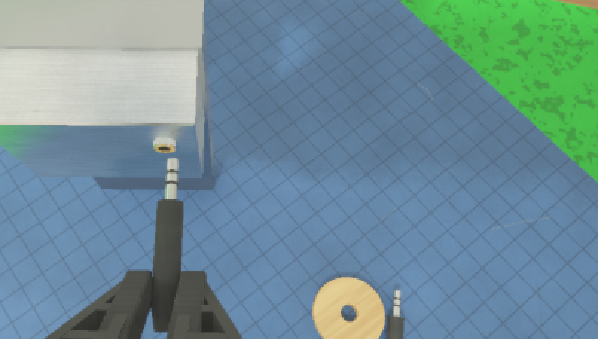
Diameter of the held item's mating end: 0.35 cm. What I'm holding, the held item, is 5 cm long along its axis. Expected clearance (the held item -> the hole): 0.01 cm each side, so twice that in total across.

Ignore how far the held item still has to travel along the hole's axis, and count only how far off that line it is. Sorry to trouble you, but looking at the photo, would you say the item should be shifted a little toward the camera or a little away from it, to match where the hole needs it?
toward
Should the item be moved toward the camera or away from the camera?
toward the camera
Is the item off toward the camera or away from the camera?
away from the camera
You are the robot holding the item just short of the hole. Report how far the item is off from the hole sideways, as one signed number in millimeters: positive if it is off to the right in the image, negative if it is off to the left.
+2.8 mm
